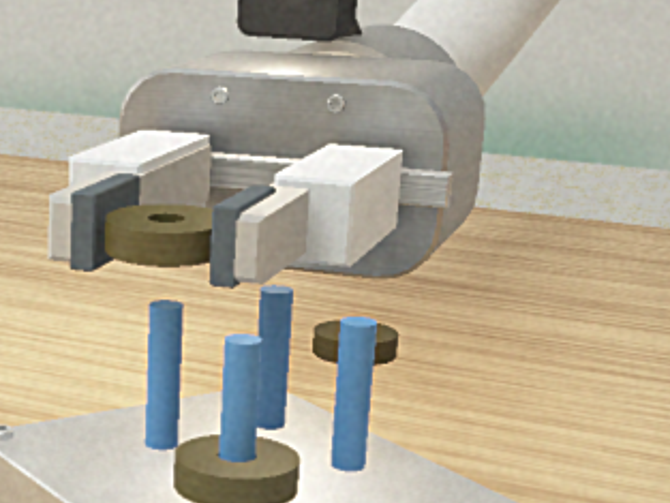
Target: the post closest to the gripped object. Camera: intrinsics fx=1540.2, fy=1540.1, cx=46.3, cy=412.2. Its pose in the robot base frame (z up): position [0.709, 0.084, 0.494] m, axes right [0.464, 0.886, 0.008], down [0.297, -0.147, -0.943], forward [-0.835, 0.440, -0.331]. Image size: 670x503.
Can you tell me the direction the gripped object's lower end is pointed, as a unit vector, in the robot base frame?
[-0.02, 0.02, -1.00]
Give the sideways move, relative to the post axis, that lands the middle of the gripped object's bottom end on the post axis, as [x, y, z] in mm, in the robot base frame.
[0.0, 0.7, 0.0]
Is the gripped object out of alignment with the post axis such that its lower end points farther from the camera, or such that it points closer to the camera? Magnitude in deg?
2° farther
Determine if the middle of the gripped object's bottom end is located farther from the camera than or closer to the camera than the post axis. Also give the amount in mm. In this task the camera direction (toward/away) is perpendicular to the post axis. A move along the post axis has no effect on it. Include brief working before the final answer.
Lower end at (165, 251), post at (166, 304)
Gap along the axis ≈ 13.2 mm
Pushed straight on, it lands at (163, 304)
Its miss has a component of 0.5 px closer to the camera
Scale that way ≈ 1.1 px/mm
Offset = 0.5 / 1.1 = 0.5 mm
=> 0.5 mm closer
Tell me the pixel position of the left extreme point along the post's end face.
(149, 303)
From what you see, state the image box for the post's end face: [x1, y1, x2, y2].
[149, 299, 183, 309]
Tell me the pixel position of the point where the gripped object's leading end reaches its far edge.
(166, 236)
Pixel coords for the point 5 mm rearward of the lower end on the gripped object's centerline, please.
(166, 230)
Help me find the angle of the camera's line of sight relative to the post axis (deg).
75
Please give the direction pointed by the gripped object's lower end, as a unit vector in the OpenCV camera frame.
[0.00, 0.93, 0.36]
